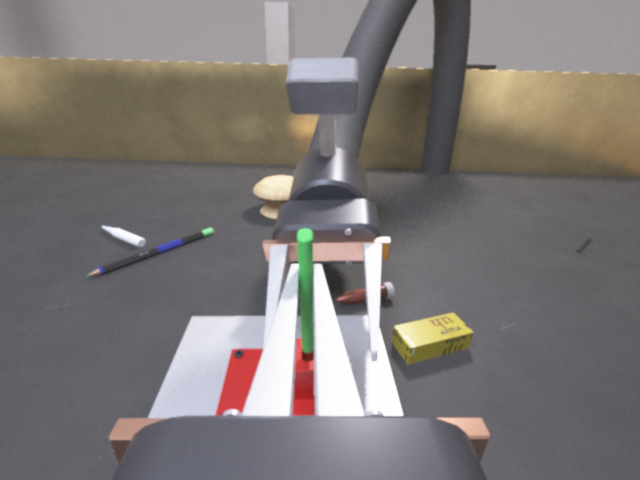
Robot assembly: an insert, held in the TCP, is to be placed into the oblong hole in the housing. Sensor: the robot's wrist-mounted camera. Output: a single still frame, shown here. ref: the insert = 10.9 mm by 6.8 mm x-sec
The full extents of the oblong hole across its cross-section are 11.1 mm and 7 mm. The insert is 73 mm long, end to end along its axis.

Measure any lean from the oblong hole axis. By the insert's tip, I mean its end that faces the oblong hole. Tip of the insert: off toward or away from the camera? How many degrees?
Away, 5°
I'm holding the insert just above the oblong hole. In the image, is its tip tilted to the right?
Yes
